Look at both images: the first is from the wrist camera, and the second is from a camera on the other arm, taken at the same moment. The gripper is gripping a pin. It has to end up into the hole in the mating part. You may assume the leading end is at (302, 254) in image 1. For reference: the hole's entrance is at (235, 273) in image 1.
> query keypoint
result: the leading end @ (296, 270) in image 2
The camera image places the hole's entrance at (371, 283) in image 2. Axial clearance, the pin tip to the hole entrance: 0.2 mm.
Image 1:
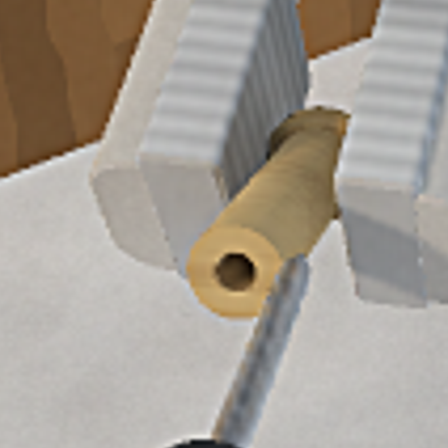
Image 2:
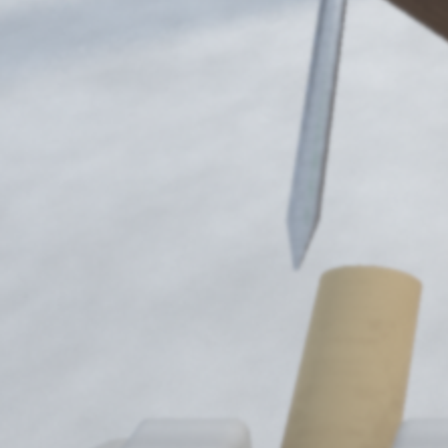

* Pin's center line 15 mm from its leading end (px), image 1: (271, 334)
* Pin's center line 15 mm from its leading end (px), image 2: (318, 105)
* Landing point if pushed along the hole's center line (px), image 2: (295, 272)
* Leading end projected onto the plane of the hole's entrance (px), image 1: (302, 253)
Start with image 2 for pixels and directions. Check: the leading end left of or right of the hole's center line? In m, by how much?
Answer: 0.0060 m left
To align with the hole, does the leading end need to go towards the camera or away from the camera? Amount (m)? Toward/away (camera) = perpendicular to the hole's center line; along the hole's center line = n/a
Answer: 0.0005 m away
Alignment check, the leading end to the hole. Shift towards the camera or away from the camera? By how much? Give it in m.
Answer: 0.0005 m away
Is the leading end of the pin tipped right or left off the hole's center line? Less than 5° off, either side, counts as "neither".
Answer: Right
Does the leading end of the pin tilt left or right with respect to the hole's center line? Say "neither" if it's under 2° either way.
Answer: Right
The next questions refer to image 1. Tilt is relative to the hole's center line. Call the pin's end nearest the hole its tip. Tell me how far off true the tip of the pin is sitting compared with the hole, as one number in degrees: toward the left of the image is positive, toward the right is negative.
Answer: 7°
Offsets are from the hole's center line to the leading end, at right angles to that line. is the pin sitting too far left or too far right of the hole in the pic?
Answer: too far right
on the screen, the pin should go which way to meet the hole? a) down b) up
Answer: a
